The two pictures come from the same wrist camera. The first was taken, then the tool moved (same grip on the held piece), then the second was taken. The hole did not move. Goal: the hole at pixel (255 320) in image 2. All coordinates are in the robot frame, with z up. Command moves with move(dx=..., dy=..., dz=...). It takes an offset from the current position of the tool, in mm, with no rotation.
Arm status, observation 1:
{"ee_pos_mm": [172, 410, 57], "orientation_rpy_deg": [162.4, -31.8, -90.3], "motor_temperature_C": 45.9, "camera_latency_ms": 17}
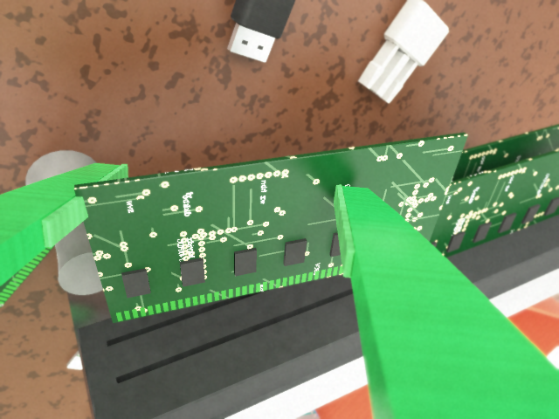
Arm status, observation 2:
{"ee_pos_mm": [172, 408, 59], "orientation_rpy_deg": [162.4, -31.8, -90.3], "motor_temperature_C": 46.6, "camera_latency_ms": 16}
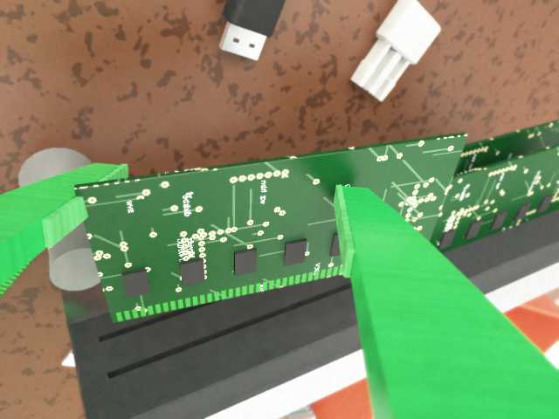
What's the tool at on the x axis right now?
172 mm
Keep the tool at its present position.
move(dx=0, dy=0, dz=0)
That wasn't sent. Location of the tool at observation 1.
[172, 410, 57]
